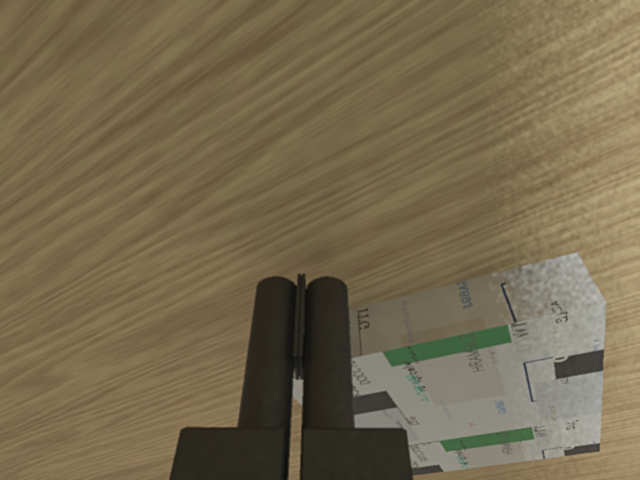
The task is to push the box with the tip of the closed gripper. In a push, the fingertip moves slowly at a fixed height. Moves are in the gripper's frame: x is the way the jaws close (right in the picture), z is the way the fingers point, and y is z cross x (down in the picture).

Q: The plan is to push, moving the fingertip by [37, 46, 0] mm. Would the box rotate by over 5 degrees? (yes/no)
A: no

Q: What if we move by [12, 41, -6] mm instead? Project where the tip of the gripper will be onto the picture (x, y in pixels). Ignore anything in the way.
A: [337, 368]

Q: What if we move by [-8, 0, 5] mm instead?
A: [278, 275]
